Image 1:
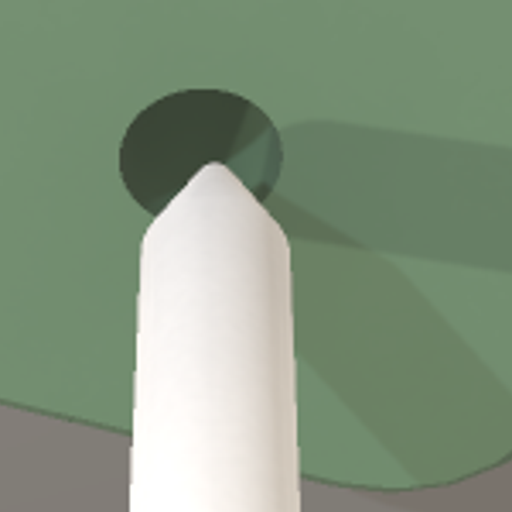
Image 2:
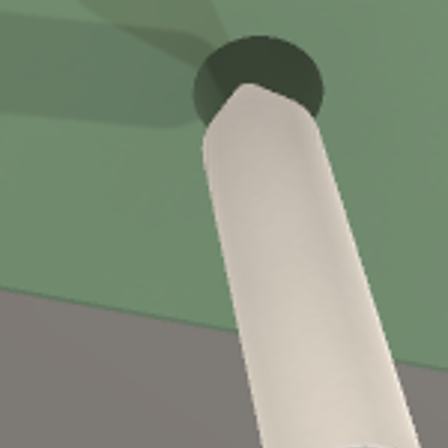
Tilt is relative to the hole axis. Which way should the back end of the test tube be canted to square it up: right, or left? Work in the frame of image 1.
It should be canted right.
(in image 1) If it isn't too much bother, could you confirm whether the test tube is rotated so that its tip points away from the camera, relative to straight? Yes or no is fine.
No
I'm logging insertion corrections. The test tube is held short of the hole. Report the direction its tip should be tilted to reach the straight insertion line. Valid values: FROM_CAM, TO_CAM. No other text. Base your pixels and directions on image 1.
FROM_CAM
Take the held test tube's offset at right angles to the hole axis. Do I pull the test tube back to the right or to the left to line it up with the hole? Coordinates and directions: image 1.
left
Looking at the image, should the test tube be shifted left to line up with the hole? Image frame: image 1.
Yes
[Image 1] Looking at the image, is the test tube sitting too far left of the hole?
No
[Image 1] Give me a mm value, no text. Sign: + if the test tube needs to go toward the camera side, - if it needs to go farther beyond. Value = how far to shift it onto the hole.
0.7
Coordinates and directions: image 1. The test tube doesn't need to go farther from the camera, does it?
No, it doesn't.
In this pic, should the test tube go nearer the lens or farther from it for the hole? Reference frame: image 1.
Nearer
